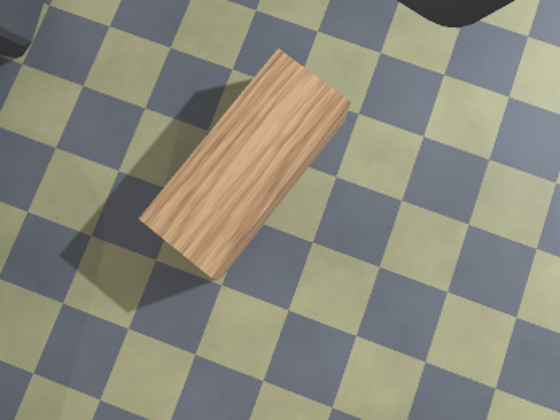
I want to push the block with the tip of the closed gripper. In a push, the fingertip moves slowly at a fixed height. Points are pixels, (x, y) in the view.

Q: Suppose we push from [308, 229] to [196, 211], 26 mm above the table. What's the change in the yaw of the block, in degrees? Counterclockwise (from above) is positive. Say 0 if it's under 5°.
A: -34

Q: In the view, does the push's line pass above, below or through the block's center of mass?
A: Below it
